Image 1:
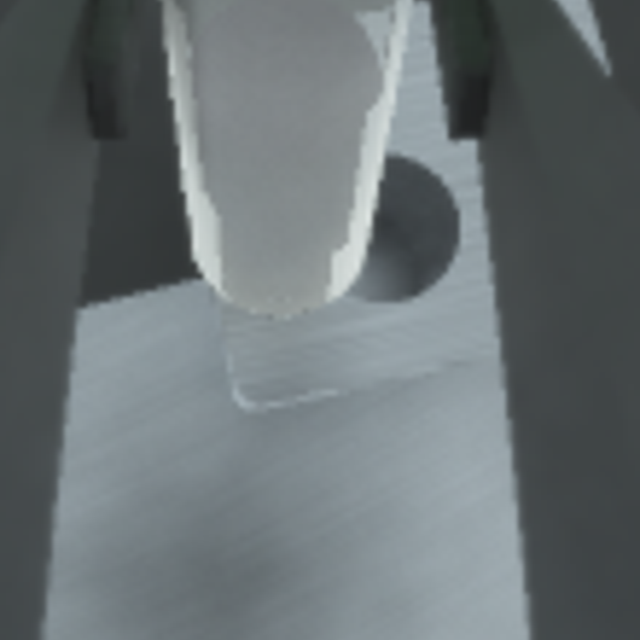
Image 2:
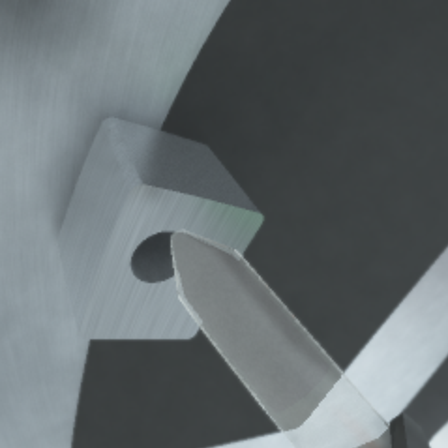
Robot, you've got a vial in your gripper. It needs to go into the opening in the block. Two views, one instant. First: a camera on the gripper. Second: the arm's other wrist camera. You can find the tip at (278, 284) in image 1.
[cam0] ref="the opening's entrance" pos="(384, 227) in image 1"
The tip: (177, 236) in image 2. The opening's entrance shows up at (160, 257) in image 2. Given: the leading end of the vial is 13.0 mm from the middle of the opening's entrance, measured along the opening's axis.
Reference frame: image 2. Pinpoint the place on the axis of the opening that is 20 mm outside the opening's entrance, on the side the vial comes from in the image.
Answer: (179, 297)
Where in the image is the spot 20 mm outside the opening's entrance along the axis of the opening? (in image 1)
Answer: (401, 203)
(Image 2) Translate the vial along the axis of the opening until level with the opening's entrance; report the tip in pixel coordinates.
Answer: (165, 212)
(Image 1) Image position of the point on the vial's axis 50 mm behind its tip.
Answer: (283, 112)
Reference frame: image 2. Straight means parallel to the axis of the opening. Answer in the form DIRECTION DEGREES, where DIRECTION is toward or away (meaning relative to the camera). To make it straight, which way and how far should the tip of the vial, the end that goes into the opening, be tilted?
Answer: away 10.0
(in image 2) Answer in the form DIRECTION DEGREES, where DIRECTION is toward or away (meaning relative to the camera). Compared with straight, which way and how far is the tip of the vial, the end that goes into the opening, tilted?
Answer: toward 10.0
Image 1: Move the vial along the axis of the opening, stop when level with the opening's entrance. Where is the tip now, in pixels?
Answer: (274, 295)
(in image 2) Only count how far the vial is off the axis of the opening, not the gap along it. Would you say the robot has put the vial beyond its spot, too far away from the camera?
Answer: No
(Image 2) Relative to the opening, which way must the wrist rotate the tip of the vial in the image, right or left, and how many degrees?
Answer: Right, 8.0 degrees
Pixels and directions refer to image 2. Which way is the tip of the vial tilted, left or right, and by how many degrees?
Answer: Left, 8.0 degrees
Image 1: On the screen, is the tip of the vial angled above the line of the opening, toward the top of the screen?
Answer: No
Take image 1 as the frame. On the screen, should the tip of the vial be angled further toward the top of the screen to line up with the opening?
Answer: Yes
